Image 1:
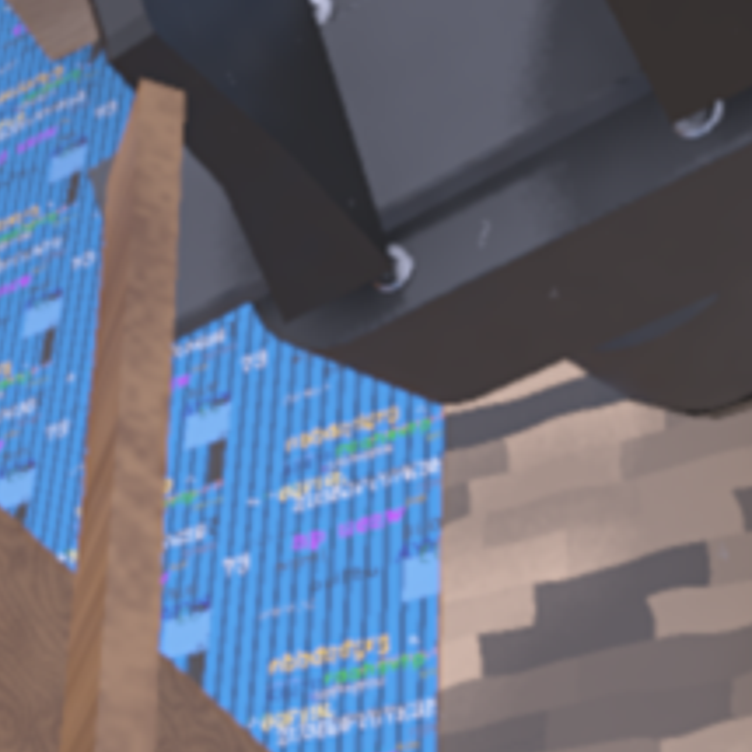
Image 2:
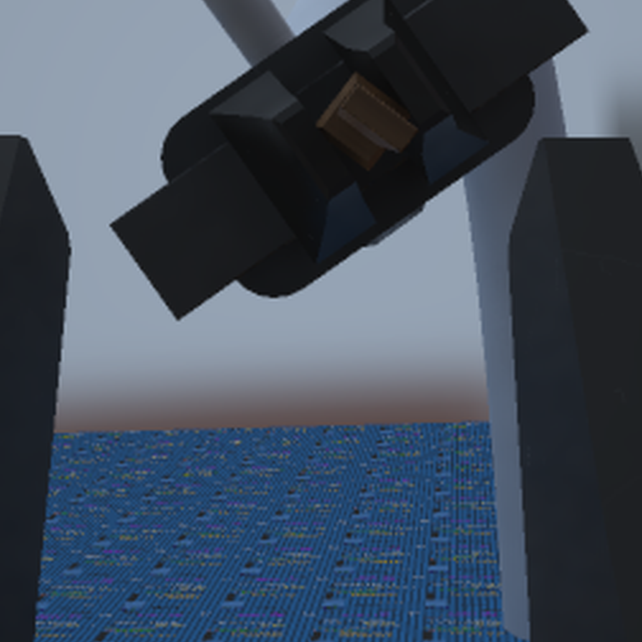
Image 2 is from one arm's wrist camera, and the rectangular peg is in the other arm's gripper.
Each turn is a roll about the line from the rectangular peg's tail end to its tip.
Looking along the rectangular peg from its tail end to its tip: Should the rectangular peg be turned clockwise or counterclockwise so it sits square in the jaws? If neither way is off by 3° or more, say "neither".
counterclockwise

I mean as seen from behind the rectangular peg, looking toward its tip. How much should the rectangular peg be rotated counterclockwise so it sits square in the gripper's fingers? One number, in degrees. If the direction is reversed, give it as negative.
18

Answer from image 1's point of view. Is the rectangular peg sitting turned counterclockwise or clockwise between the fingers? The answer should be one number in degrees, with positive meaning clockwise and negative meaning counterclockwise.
18

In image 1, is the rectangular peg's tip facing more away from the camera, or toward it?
away

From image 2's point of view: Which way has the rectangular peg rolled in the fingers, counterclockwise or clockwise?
counterclockwise
